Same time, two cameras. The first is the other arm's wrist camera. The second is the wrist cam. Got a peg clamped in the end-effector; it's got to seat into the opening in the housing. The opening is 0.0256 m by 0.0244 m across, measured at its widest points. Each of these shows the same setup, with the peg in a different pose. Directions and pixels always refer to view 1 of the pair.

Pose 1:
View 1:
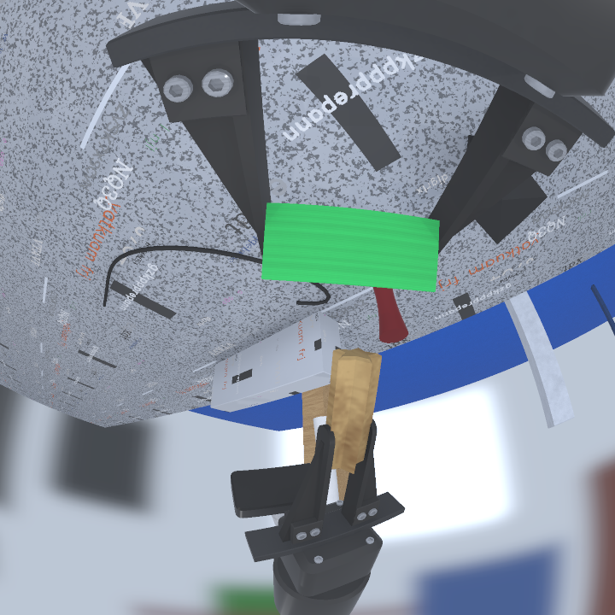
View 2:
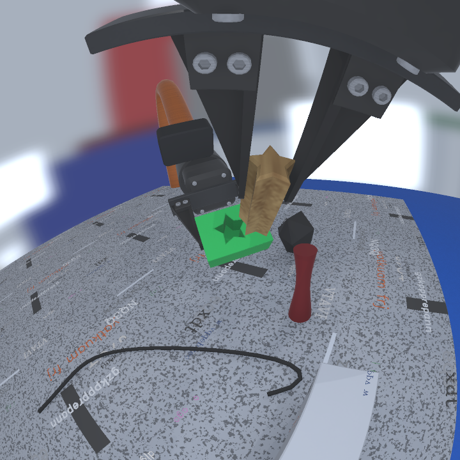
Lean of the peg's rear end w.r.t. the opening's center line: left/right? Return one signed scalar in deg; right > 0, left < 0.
0.0
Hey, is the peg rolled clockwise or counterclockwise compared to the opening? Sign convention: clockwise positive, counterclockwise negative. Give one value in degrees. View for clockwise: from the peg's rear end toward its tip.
21.7
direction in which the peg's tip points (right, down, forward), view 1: [0.07, -0.99, -0.12]

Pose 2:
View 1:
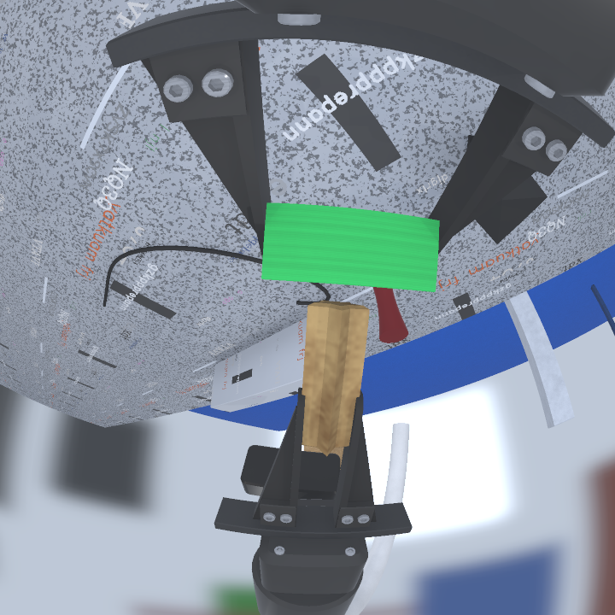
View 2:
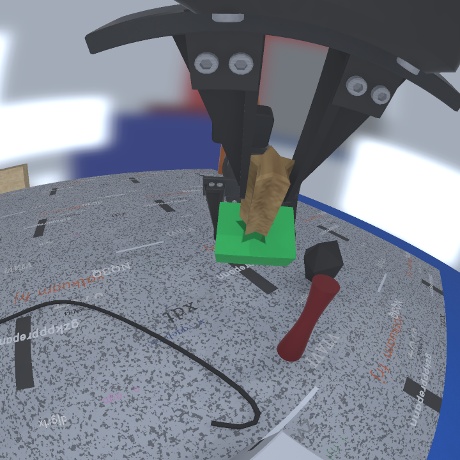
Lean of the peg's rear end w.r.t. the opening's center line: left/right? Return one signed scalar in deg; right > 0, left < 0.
0.0
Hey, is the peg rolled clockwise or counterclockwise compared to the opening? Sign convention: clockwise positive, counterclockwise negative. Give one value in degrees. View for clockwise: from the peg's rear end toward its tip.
0.0
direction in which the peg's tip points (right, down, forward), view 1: [0.07, -0.99, -0.12]
